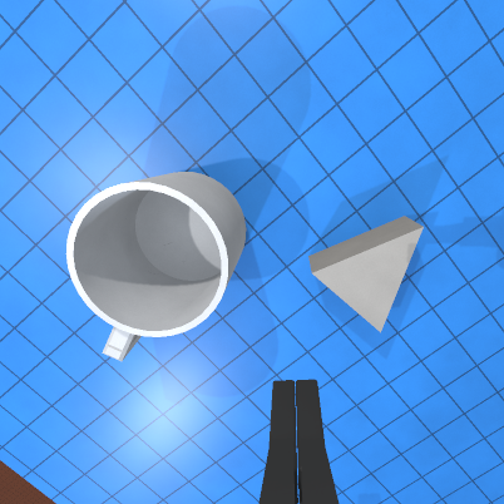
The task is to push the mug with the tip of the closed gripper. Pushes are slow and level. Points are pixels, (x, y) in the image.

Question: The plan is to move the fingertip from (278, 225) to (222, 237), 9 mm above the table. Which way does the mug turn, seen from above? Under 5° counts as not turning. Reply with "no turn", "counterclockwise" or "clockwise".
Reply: no turn
